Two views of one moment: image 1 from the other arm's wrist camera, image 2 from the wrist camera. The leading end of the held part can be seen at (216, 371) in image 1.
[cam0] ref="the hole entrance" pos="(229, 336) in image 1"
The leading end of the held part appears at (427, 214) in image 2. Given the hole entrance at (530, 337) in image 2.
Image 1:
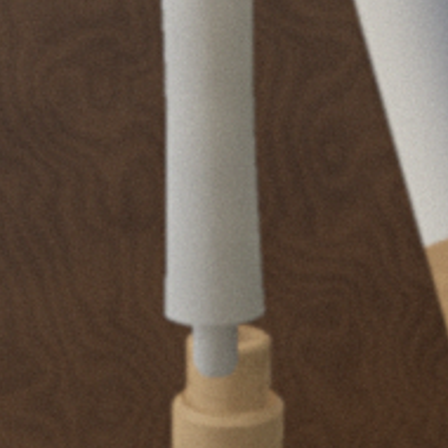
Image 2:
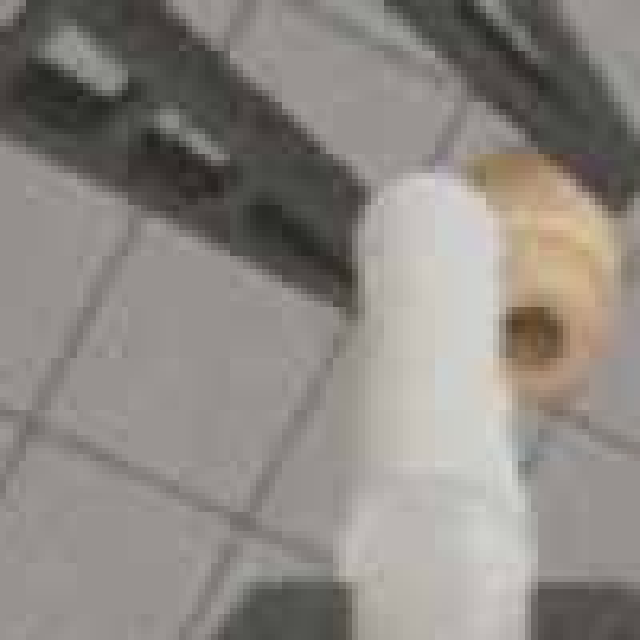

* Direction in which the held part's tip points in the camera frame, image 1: [0.03, 0.94, 0.33]
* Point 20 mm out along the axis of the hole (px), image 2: (533, 467)
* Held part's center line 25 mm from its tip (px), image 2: (431, 363)
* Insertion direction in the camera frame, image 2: [0.08, -0.33, 0.94]
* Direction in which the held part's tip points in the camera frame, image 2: [0.04, -0.33, 0.94]
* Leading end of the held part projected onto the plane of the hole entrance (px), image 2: (427, 213)
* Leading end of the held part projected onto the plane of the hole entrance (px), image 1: (216, 373)

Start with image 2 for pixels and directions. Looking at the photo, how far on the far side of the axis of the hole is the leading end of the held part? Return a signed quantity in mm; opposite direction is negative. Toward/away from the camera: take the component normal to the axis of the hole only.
-7.9

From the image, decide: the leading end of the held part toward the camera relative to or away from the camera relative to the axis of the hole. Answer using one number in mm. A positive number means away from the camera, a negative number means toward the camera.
-7.9

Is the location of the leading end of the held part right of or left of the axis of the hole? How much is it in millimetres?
6.6 mm left

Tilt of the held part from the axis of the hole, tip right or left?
Left

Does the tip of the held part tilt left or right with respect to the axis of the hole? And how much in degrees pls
2° left
